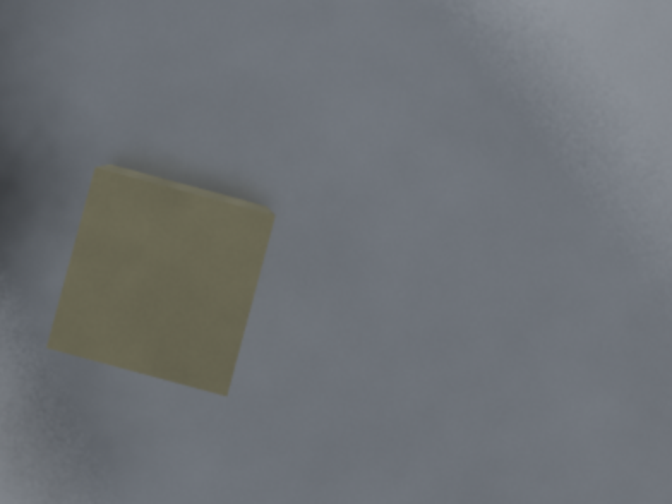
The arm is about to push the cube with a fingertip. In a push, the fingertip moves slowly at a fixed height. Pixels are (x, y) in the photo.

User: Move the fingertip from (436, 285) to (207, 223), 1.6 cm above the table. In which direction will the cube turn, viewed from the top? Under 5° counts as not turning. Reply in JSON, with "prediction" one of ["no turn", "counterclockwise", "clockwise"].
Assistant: {"prediction": "counterclockwise"}
